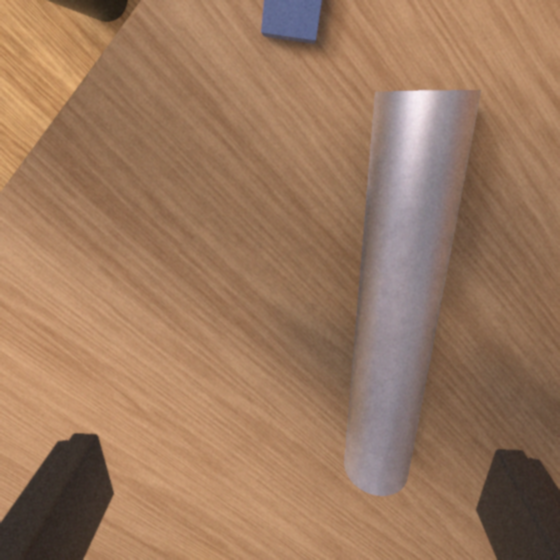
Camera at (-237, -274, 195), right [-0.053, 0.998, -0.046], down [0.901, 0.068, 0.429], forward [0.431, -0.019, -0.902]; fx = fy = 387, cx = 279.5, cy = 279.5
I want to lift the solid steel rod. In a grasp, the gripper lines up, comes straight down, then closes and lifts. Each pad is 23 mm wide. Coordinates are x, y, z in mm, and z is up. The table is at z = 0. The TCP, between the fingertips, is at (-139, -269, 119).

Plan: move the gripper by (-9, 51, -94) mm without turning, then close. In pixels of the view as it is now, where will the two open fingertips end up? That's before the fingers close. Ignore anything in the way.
(291, 298) and (512, 303)

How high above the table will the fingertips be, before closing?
24 mm

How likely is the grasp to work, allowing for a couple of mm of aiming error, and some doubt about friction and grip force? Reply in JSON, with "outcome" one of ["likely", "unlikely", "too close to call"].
{"outcome": "unlikely"}
